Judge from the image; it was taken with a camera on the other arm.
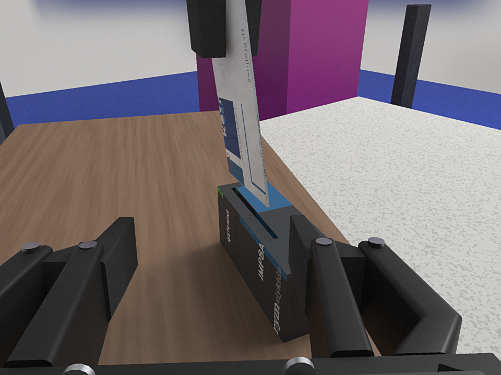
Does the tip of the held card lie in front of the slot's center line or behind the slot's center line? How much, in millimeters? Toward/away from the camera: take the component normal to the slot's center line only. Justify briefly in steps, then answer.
Tip at [246, 187], slot at [252, 210]
Gap along the axis ≈ 24.4 mm
Pushed straight in, it lands at [246, 233]
Its miss has a component of 22.8 px toward the viewer
Scale that way ≈ 1.08 px/mm
Offset = 22.8 / 1.08 = 21.1 mm
=> 21.1 mm in front

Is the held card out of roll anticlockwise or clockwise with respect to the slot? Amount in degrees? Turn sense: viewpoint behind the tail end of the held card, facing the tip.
4° clockwise

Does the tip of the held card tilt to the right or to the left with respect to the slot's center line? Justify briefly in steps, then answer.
Tip at [246, 187]
50 mm back along its center line: [230, 71]
If it were straight, that would be at [245, 72]
The difference has a component of 15.9 px to the left
At about 2.55 px/mm, that's 15.9 / 2.55 = 6.2 mm
Its tail end leans asin(6.2 / 50) = 7° that way, so its tip points to the right
=> Right

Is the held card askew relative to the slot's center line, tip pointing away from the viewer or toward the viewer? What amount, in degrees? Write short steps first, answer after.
If it were straight, the held card would be seen about 62° from end-on
It's seen about 70° from end-on
Its tail end leans 70 - 62 = 8° away from the viewer, so its tip points toward the viewer
=> 8° toward
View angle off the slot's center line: 59°
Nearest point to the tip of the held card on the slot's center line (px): [252, 167]
